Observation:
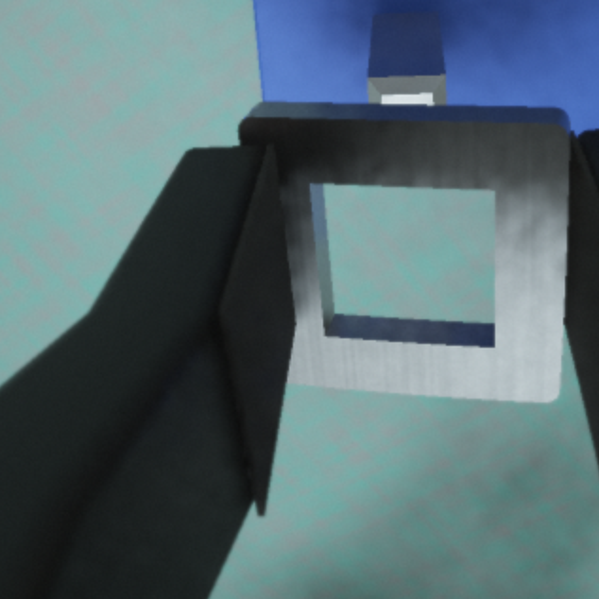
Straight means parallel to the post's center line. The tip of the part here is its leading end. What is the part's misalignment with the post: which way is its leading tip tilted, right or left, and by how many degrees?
Right, 10 degrees
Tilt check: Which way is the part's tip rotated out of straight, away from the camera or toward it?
The tip is rotated 2° away from the camera.
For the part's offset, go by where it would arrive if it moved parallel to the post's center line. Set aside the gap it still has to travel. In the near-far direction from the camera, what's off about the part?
It's too far from the camera.
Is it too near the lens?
No
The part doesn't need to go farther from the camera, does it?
No, it doesn't.
